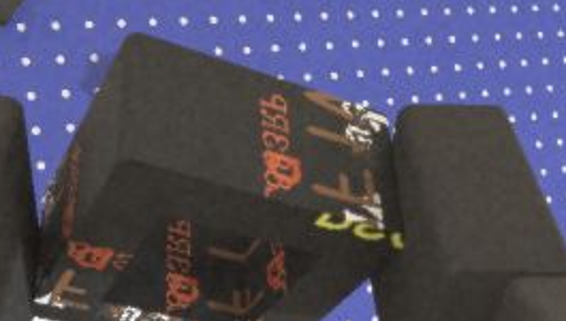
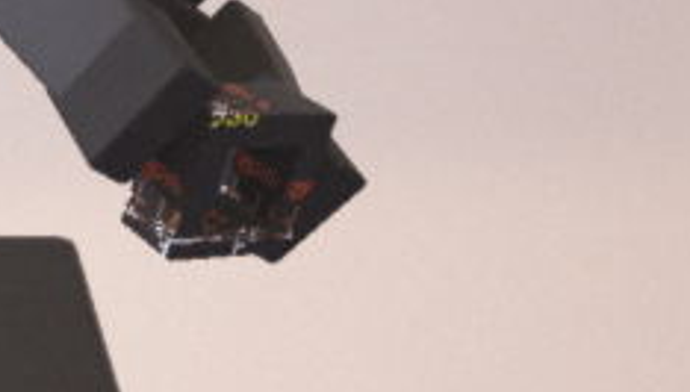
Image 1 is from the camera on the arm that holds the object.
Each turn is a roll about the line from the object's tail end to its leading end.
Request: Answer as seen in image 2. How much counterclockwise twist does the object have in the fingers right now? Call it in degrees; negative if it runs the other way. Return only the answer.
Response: 24

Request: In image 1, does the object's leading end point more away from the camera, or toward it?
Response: away
